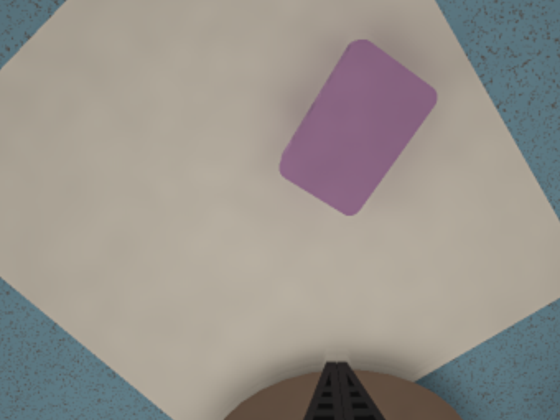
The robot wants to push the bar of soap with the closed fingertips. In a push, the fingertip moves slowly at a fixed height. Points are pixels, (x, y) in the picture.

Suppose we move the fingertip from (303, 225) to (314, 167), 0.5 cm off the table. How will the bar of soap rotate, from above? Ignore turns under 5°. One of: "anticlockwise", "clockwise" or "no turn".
clockwise
